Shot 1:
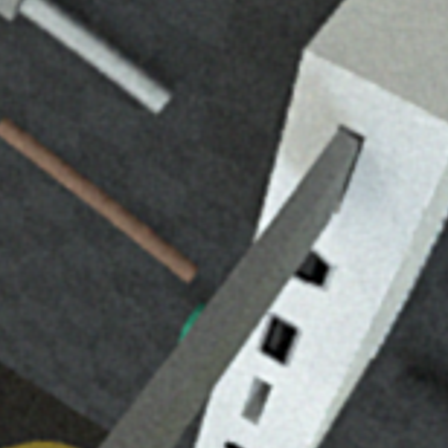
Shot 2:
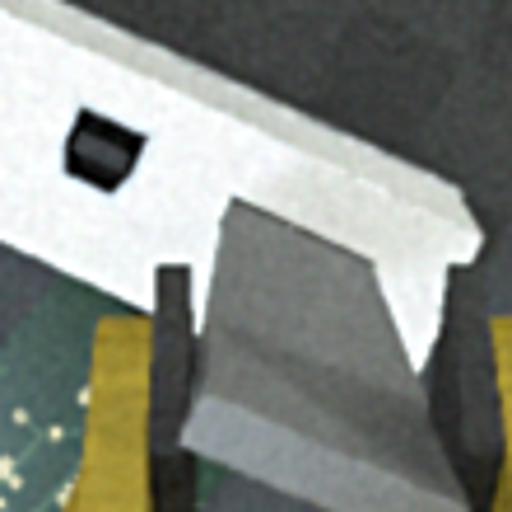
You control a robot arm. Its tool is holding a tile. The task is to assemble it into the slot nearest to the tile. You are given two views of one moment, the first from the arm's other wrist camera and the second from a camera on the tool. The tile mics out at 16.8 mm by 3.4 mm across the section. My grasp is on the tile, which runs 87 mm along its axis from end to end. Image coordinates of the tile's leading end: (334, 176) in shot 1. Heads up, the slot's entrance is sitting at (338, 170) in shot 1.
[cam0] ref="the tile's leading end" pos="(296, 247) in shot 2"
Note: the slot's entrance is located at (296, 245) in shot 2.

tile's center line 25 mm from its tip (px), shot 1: (256, 286)
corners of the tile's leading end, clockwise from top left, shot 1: (338, 129), (360, 140), (330, 220), (310, 209)
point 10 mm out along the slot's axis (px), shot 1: (308, 214)
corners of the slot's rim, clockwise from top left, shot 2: (231, 193), (376, 262), (360, 296), (215, 227)
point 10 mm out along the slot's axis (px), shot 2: (291, 255)
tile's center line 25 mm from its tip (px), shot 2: (301, 287)
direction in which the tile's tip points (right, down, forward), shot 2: [0.01, -0.14, 0.99]
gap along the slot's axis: 1.5 mm
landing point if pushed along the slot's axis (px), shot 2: (297, 245)
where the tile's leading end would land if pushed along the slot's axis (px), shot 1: (339, 170)
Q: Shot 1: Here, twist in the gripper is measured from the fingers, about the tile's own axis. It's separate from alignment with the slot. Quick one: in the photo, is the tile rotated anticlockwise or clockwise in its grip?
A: It's rotated clockwise in its grip.
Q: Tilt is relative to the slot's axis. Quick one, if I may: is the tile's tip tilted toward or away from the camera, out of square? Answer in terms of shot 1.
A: Away
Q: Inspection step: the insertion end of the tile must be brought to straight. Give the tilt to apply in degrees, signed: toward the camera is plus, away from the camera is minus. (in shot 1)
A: 5°
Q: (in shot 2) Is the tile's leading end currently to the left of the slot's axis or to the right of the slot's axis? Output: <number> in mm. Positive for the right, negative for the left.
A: +0.1
